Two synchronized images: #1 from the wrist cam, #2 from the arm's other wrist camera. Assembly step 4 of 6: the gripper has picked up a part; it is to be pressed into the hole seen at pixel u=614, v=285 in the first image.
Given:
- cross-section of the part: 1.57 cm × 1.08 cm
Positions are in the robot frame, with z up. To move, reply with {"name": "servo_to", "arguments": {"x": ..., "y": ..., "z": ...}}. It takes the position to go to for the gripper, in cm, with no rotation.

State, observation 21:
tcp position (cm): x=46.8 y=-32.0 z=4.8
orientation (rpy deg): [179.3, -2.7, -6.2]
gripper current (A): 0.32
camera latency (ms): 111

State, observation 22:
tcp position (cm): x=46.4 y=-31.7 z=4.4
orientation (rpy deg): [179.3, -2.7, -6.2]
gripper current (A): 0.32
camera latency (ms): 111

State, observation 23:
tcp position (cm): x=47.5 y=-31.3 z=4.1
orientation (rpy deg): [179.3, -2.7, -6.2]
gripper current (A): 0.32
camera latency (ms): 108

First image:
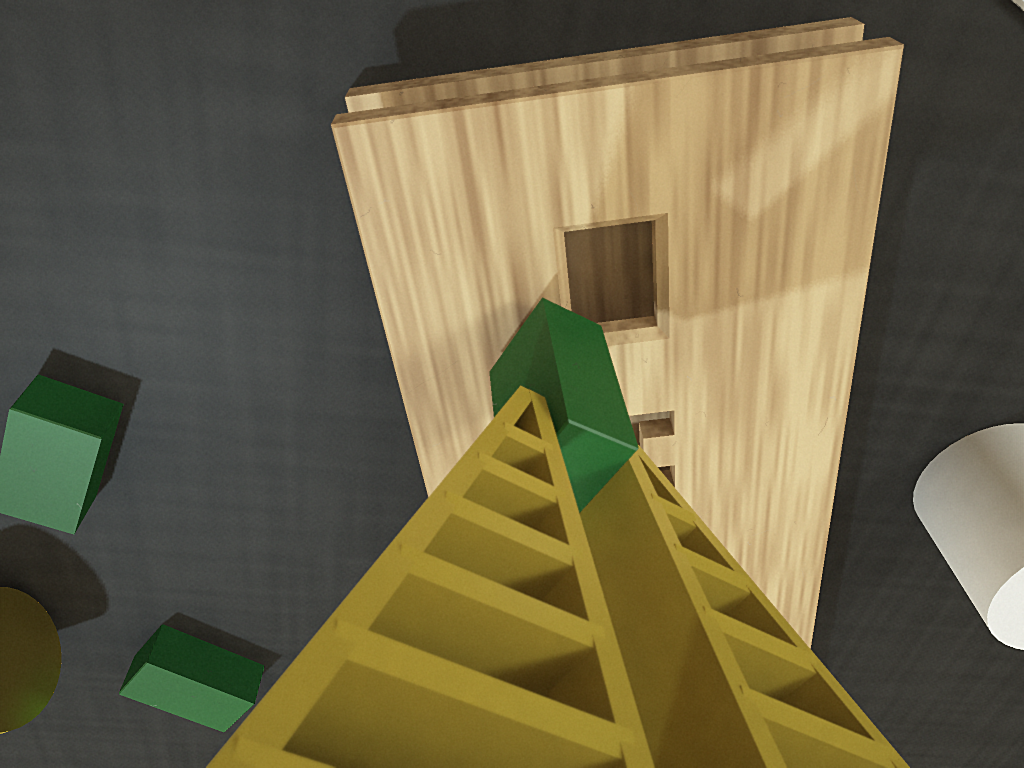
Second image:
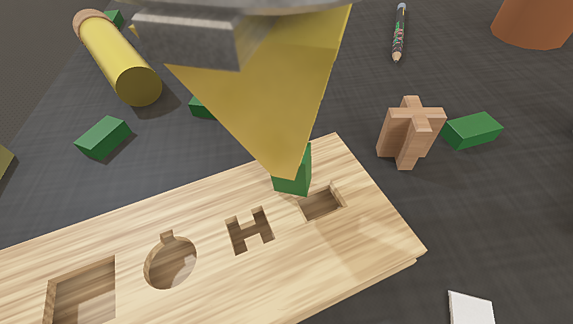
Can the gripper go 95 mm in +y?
{"name": "servo_to", "arguments": {"x": 47.5, "y": -21.8, "z": 4.1}}

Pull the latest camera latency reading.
108 ms
